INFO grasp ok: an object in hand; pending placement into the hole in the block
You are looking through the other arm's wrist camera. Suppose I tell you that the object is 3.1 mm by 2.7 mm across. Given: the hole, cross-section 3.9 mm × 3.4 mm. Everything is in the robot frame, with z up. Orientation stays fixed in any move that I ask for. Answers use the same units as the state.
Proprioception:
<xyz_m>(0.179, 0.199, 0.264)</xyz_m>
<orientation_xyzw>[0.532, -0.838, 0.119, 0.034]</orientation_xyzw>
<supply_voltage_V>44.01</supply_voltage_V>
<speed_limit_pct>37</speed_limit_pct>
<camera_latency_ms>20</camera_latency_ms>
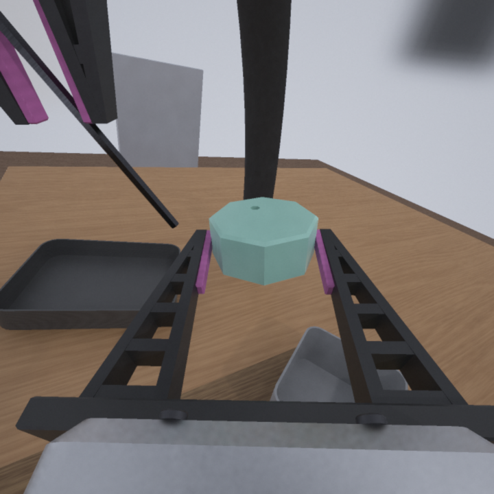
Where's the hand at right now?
(0.179, 0.199, 0.264)
